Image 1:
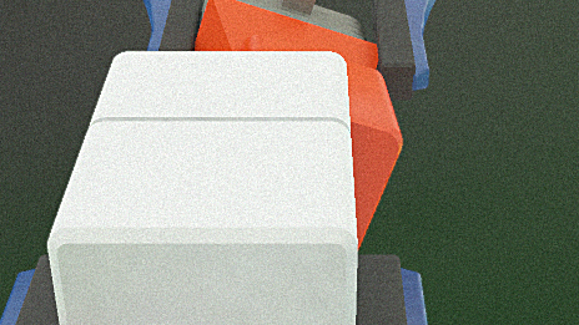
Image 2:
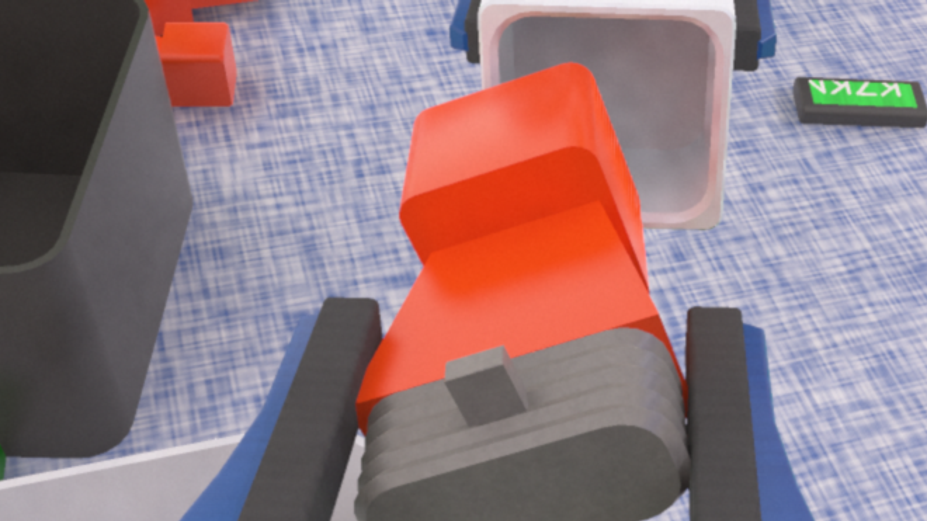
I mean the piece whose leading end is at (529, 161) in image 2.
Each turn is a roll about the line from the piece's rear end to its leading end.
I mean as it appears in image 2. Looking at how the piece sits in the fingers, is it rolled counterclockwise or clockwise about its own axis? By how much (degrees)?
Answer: 19° counterclockwise

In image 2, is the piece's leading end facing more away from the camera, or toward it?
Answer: Away
